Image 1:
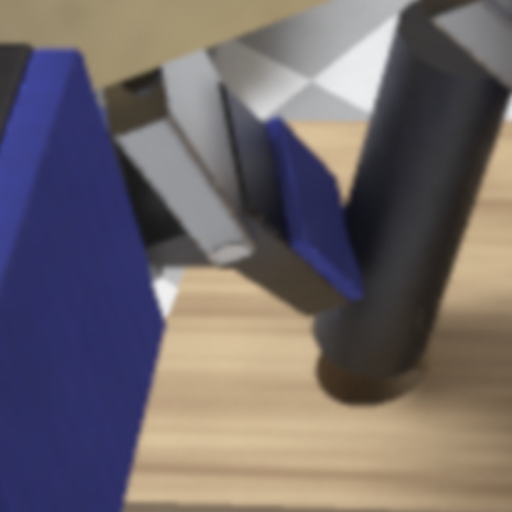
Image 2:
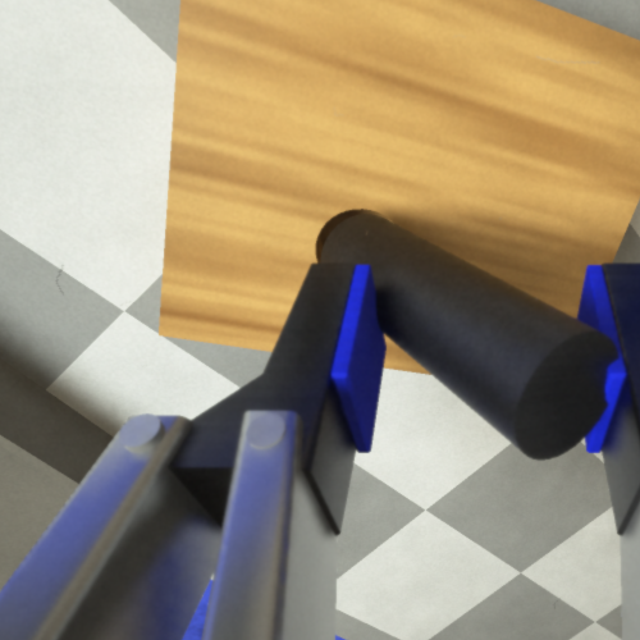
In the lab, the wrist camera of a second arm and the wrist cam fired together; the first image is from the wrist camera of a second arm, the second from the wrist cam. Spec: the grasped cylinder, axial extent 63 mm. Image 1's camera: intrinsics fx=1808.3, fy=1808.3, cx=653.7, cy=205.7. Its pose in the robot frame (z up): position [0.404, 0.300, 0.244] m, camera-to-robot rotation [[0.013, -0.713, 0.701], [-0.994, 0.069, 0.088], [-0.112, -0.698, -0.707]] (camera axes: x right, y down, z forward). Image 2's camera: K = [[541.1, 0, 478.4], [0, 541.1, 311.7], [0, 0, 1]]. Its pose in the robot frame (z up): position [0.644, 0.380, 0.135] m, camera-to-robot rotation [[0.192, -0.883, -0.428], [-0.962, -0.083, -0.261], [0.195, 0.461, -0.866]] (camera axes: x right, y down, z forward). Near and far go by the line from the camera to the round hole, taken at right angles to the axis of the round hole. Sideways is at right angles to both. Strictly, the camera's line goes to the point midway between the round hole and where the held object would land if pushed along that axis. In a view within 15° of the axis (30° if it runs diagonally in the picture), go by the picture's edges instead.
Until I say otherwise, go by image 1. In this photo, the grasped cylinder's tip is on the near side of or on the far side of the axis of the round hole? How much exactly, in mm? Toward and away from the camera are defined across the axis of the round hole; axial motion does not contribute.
0.7 mm to the far side
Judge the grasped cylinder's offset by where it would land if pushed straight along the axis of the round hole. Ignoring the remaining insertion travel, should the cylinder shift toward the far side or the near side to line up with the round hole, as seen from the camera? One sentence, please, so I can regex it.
It should shift toward the near side.
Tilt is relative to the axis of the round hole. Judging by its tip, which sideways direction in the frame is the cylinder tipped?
Left
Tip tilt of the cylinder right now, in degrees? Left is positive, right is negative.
+25°
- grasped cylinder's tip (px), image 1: (369, 334)
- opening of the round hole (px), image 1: (374, 360)
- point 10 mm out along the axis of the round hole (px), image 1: (360, 321)
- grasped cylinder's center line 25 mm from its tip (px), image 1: (403, 226)
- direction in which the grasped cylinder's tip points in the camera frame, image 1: [-0.31, 0.73, 0.61]
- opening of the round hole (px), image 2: (361, 252)
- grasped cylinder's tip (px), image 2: (363, 257)
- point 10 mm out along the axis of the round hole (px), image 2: (361, 269)
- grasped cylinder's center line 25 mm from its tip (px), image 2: (423, 297)
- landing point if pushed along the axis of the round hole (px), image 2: (363, 248)
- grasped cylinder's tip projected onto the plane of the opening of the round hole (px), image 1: (376, 355)
